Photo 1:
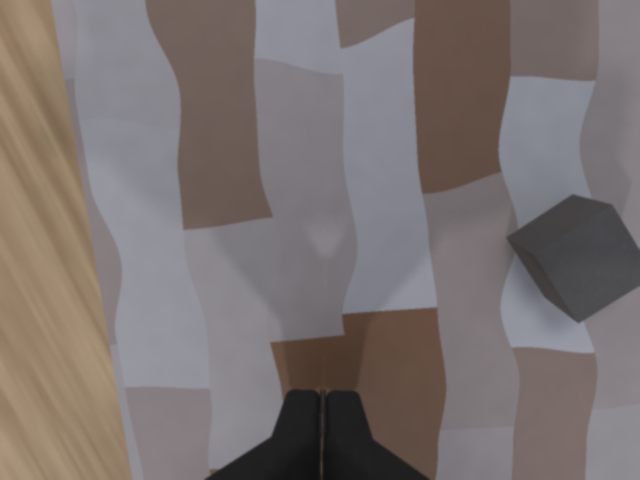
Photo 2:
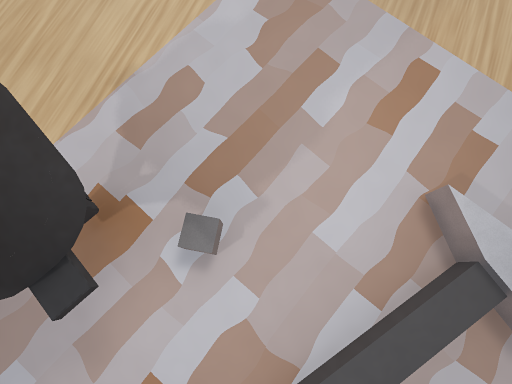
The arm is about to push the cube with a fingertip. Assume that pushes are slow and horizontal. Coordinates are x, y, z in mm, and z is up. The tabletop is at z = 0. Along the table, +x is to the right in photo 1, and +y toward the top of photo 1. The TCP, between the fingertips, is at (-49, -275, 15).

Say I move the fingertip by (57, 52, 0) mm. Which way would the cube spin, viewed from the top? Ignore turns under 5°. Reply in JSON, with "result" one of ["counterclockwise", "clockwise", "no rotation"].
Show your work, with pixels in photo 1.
The push goes from (322, 425) to (564, 228).
In photo 1, it goes mostly right.
The center of mass is at (575, 255). Projected to the push's height, it's at (583, 259).
The push's line passes above the center of mass.
Pushing right, above the center of mass, turns it clockwise.
Answer: {"result": "clockwise"}
